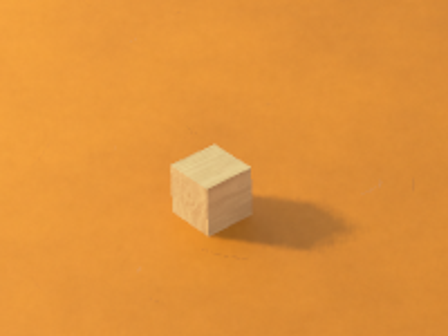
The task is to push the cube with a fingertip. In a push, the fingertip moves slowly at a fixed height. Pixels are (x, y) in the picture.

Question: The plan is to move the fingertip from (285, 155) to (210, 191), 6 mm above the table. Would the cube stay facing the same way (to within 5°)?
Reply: No.
